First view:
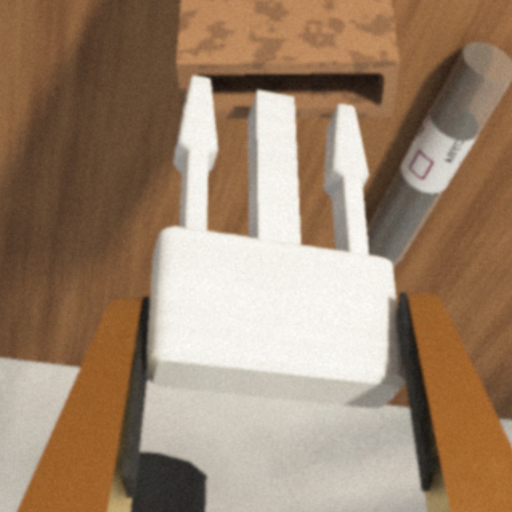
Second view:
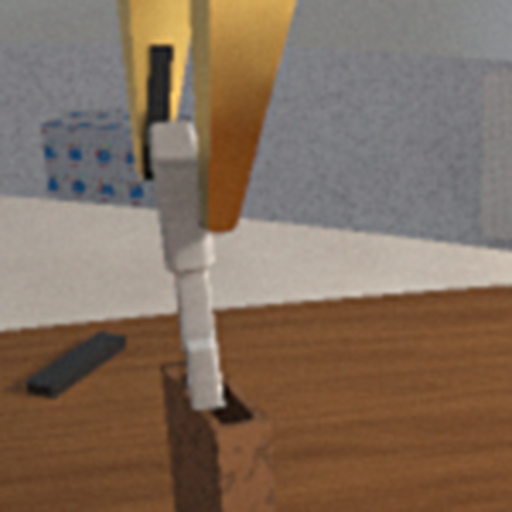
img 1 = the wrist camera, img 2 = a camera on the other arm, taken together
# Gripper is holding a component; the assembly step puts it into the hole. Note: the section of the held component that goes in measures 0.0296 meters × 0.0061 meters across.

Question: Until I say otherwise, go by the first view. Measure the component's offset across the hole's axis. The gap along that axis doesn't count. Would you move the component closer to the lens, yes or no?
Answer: Yes

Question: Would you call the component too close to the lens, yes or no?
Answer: No

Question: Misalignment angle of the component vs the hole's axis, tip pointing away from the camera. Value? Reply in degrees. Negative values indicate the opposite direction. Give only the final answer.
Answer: -3

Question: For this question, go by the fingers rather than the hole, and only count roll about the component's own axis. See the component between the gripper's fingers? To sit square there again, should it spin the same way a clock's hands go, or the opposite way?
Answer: It should spin the opposite way to a clock's hands, by 16°.

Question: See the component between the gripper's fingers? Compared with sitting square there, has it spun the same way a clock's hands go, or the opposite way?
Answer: It has spun the same way as a clock's hands, by 16°.

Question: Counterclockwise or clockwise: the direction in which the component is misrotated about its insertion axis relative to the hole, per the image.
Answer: clockwise

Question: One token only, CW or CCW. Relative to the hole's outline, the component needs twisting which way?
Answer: CCW

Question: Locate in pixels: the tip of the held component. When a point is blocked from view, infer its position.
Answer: x=270, y=105

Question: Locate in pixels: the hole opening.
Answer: x=288, y=91

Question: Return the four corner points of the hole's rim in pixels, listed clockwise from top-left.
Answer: x=190, y=74, x=385, y=72, x=381, y=107, x=194, y=109

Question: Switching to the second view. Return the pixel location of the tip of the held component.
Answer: x=202, y=377

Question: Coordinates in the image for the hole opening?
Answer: x=212, y=391

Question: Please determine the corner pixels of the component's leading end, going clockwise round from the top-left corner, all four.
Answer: x=183, y=352, x=211, y=348, x=223, y=406, x=192, y=410

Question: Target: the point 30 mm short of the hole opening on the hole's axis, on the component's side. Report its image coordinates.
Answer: x=202, y=254

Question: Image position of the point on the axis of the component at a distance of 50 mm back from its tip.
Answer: x=173, y=144

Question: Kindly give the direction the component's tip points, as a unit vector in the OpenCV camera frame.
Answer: [0.10, 0.86, 0.51]

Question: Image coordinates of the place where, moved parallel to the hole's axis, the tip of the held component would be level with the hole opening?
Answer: x=203, y=386

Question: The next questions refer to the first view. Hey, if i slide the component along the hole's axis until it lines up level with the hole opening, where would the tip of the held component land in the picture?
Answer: x=270, y=96

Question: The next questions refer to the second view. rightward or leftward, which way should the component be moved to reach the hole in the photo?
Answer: rightward

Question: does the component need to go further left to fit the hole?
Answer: no
